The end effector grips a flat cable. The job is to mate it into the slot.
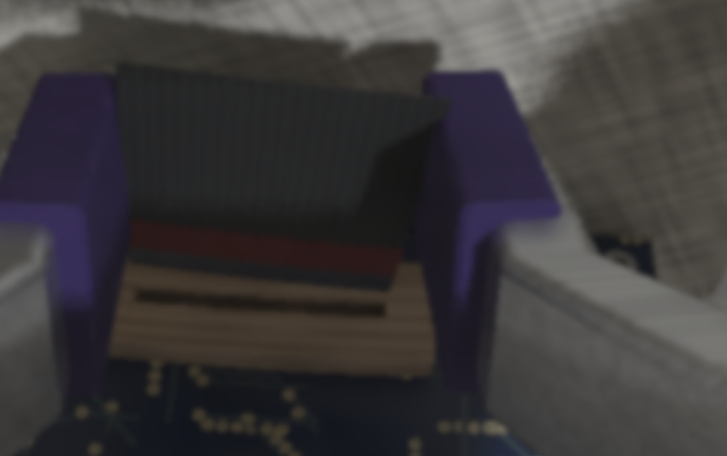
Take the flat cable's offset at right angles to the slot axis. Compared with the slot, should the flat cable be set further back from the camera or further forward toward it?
Further back
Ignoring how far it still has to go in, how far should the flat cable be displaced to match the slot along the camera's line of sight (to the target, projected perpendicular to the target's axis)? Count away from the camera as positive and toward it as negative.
+3.4 mm
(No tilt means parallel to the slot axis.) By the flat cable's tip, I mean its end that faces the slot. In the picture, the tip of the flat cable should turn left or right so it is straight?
right
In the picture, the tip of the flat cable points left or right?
left
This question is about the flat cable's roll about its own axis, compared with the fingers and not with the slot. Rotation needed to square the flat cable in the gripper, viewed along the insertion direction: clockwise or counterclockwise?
Counterclockwise
